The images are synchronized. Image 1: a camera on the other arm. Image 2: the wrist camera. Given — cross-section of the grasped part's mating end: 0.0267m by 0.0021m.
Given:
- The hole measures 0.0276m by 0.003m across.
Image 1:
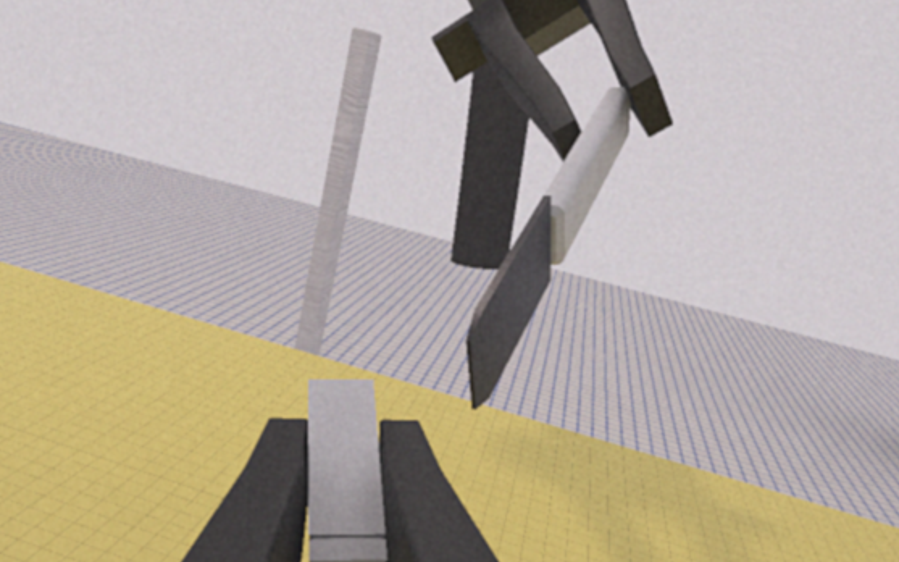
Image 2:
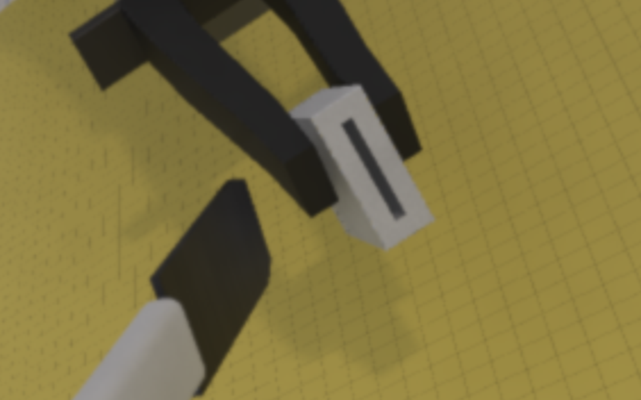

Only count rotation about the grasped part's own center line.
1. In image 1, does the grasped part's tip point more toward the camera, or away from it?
Toward
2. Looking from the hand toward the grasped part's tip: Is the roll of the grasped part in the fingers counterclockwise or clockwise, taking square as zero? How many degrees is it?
26° counterclockwise
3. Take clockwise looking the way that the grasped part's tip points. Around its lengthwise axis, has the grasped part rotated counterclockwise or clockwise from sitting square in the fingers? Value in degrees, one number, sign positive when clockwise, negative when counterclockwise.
-26
